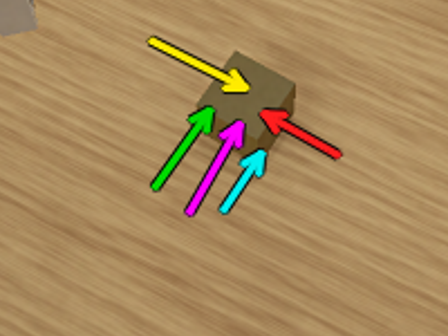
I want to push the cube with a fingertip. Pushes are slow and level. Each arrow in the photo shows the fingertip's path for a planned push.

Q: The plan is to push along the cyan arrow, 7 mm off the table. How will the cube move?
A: It slides, and turns counterclockwise by about 30° (seen from above).
